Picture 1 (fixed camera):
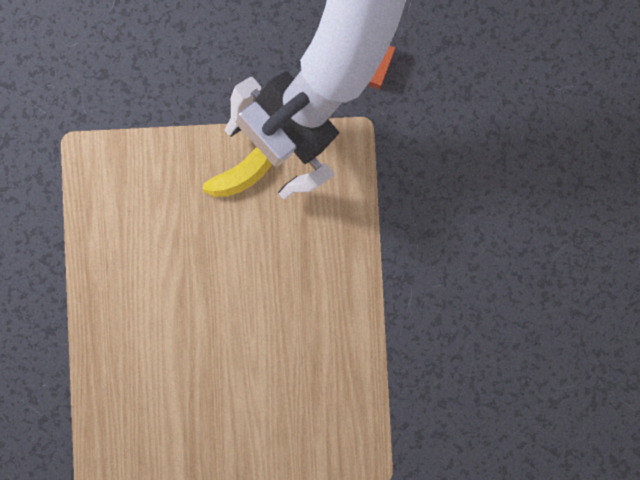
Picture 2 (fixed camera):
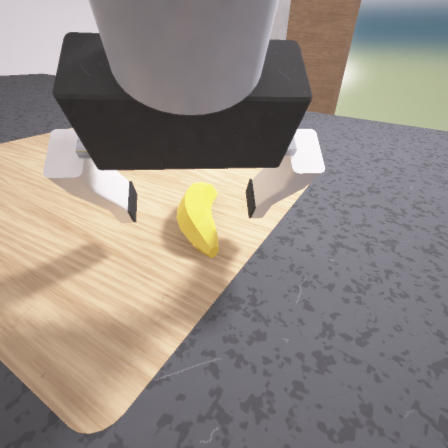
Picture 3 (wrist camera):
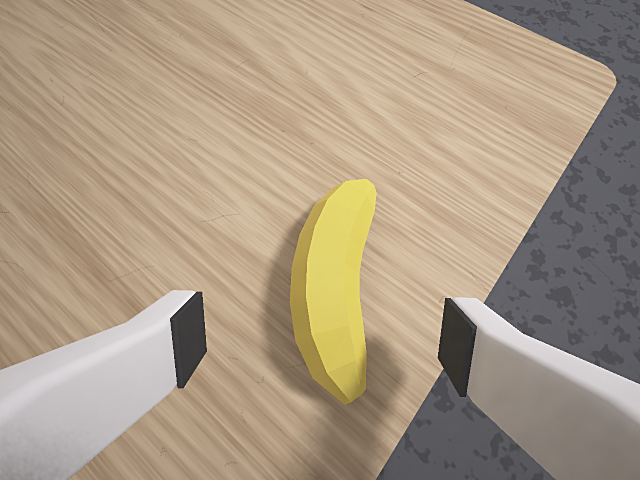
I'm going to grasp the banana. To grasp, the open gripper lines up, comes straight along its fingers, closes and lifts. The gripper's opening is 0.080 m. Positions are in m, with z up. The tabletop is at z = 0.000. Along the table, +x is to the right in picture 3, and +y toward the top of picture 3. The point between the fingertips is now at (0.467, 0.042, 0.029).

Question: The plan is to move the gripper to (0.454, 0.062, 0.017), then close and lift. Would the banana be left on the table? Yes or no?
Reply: No

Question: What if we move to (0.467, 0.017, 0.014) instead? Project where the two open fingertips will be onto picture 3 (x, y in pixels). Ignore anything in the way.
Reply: (210, 399) and (435, 406)

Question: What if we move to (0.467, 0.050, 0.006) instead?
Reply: (226, 307) and (418, 313)

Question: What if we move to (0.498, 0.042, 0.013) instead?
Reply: (299, 326) and (507, 331)

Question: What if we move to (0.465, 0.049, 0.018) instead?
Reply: (212, 306) and (423, 312)

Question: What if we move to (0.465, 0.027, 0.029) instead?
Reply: (191, 370) and (440, 377)
